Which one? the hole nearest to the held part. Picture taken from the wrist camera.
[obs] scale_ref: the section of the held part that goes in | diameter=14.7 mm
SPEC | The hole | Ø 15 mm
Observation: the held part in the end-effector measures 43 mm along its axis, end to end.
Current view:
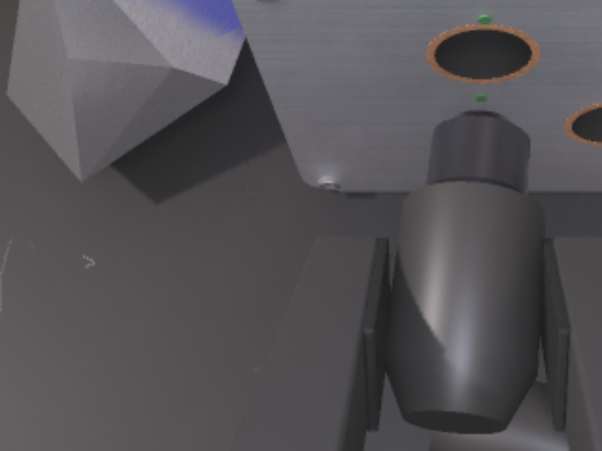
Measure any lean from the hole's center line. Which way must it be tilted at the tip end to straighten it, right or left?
left

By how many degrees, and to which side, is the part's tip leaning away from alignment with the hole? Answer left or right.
5 degrees, right

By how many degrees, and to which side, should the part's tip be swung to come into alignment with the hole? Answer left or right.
5 degrees, left

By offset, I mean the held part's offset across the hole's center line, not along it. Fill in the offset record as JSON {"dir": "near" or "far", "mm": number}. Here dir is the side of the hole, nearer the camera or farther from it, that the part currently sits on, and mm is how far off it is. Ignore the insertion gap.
{"dir": "far", "mm": 1.0}

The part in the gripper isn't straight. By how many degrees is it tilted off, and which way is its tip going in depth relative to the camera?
3°, tip away from the camera
